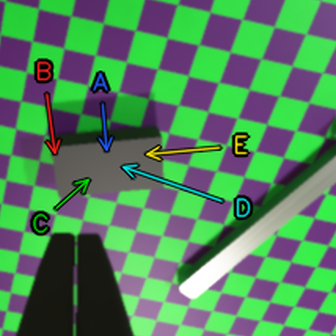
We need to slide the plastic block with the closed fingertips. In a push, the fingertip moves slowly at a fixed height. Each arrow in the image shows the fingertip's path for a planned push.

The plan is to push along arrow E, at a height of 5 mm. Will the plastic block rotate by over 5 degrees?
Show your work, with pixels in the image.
The push goes from [219, 147] to [147, 154].
In the image, it goes mostly left.
The center of mass is at [107, 161].
The push's line passes through the center of mass.
Pushing left, through the center of mass, slides it with almost no turn.
Answer: No
